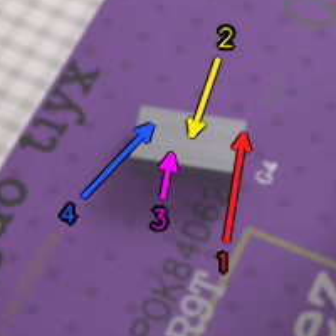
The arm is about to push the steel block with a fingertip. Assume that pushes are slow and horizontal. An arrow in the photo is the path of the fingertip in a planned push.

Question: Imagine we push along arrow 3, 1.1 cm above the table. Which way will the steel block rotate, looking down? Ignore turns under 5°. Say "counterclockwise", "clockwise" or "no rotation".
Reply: clockwise

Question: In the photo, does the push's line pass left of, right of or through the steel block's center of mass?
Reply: Left of it

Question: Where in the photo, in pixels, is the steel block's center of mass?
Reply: [187, 148]

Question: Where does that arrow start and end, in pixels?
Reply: From [162, 196] to [170, 155]
